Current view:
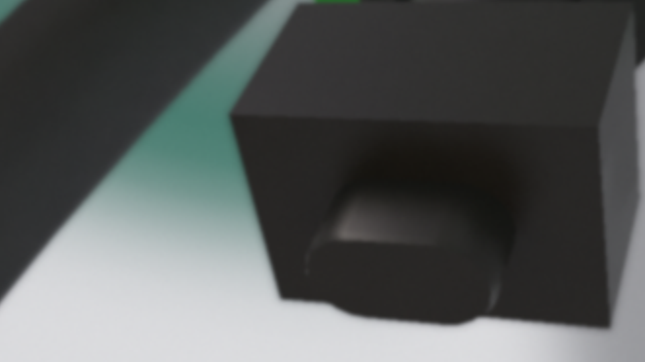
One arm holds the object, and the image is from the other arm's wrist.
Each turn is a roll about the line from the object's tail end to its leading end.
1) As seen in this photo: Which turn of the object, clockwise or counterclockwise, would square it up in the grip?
counterclockwise
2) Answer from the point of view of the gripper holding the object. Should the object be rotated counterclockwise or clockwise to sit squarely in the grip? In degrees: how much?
clockwise, 9 deg
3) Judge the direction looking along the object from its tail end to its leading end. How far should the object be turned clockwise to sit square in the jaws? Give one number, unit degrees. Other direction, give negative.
+9
